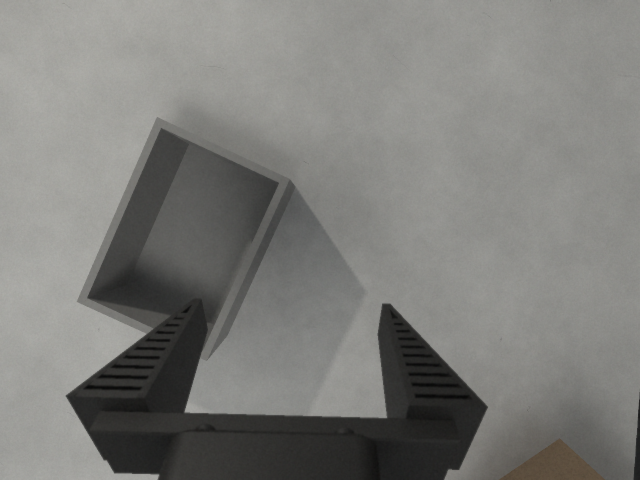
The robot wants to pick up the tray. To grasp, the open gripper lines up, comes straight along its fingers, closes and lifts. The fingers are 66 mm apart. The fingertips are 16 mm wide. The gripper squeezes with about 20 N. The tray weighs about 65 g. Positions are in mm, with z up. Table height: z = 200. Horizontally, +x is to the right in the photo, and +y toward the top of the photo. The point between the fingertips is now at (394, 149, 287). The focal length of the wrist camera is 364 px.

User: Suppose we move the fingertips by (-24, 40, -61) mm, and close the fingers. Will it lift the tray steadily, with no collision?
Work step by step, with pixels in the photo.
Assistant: Open fingertips: (195, 212) and (318, 215)
Their height above the table: 26 mm
Way in: clear.
The fingers overlap it by 21 mm from their tips.
Width at the pads: 14 mm
Once gripped, the pads press on it head-on.
Weight: about 65 g
Center of mass: (199, 238)
The pads can hold that.
Answer: Yes

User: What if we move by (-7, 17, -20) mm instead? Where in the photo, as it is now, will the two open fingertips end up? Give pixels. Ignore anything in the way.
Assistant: (203, 264) and (356, 268)

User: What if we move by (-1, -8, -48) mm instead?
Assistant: (233, 307) and (362, 310)
